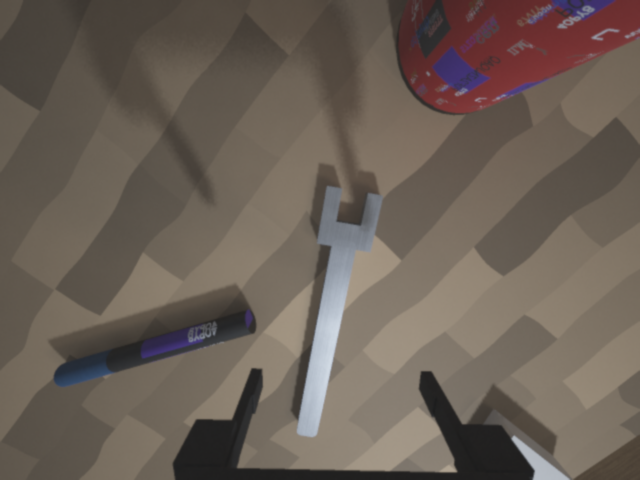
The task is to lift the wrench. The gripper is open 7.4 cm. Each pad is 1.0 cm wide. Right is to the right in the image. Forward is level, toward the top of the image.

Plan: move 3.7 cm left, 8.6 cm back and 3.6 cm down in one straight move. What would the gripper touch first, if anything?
Nothing

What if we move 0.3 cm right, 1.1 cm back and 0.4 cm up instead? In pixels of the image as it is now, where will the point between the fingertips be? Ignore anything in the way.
(348, 406)

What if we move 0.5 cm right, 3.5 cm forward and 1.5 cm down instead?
(349, 297)

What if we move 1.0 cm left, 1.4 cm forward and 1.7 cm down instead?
(320, 331)

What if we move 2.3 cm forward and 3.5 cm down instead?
(337, 299)

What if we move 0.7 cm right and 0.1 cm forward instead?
(356, 377)

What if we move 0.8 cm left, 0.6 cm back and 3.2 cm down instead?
(323, 347)

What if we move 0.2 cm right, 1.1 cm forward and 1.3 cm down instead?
(342, 340)

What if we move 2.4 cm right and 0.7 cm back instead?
(391, 391)
